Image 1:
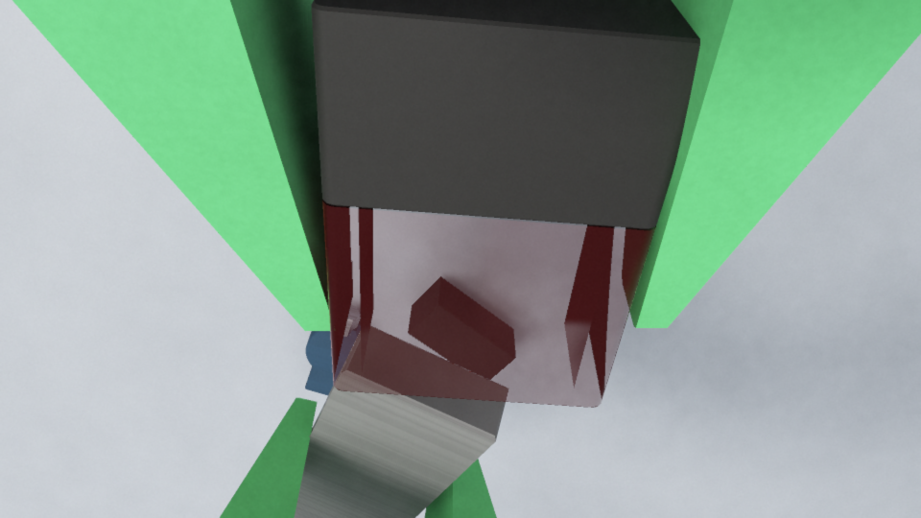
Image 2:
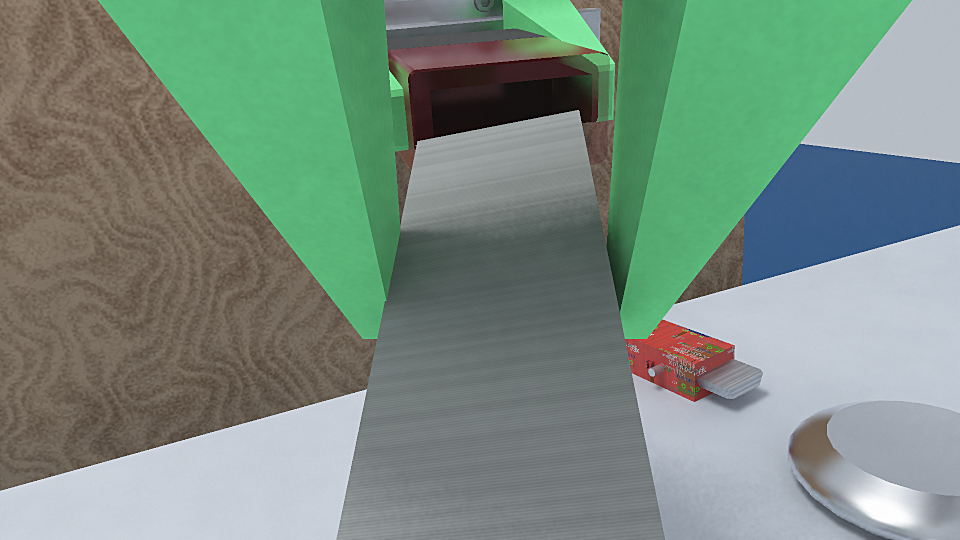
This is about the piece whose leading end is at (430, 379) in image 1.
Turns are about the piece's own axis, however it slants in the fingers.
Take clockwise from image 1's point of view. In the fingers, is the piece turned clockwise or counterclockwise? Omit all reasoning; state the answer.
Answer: clockwise
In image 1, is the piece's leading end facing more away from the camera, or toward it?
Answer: toward
